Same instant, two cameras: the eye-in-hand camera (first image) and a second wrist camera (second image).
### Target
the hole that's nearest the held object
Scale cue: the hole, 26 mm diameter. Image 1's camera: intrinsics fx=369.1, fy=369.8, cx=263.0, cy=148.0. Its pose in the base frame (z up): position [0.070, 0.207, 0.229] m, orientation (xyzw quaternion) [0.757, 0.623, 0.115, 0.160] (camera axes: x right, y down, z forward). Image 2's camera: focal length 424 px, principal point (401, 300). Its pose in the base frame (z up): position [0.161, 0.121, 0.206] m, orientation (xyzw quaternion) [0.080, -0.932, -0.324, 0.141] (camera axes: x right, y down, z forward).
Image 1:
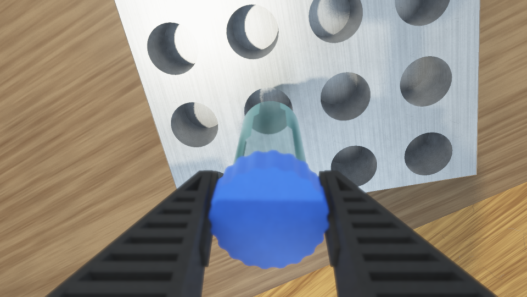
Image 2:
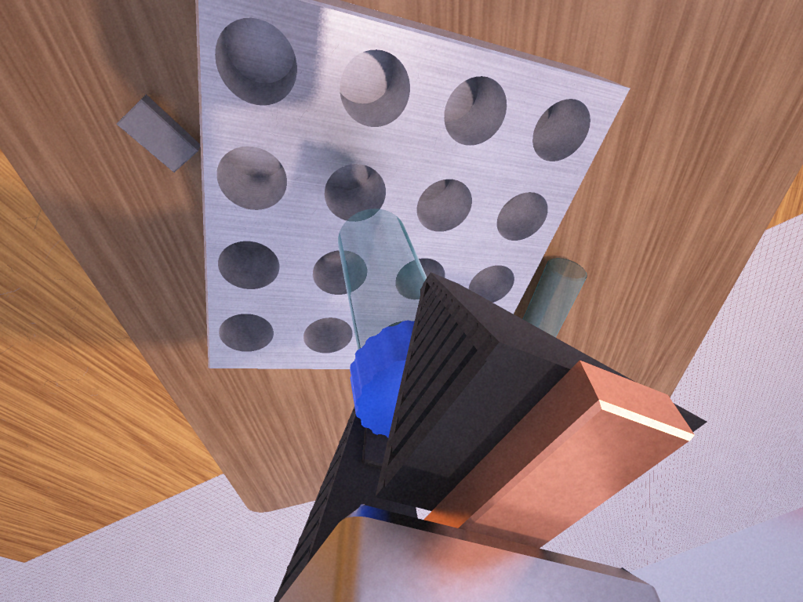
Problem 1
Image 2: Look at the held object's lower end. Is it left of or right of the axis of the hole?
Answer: Right
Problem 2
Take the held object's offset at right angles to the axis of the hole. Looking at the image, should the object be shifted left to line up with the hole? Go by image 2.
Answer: Yes
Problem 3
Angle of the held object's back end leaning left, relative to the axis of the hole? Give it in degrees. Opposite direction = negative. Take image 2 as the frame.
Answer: 0
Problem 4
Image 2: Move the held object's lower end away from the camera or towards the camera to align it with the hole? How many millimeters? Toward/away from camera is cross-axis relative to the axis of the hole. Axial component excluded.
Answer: Towards, 2.6 mm
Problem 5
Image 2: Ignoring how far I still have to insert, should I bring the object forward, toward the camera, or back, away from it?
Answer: I should bring it forward.
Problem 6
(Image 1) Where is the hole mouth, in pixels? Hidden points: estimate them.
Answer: (268, 111)
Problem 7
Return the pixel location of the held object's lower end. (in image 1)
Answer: (270, 127)
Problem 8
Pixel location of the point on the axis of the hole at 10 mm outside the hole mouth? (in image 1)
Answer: (268, 117)
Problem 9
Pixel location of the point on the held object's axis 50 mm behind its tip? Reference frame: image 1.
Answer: (269, 179)
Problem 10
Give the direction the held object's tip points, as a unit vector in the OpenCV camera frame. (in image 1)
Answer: [0.02, -0.39, 0.92]
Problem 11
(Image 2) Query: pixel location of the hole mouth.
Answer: (355, 194)
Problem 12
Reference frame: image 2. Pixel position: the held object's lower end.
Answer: (372, 238)
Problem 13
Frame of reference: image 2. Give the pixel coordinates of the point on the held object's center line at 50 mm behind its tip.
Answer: (400, 331)
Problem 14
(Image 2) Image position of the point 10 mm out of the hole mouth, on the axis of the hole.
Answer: (358, 204)
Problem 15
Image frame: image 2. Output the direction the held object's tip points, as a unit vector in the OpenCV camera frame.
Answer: [-0.21, -0.63, 0.75]
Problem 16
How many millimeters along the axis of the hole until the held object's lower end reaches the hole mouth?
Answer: 33.2 mm
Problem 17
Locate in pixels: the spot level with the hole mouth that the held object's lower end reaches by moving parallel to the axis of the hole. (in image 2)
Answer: (359, 198)
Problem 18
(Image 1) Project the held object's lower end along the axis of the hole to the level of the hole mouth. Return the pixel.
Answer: (271, 107)
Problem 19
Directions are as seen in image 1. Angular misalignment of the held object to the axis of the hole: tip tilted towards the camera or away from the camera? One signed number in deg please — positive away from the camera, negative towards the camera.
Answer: 0
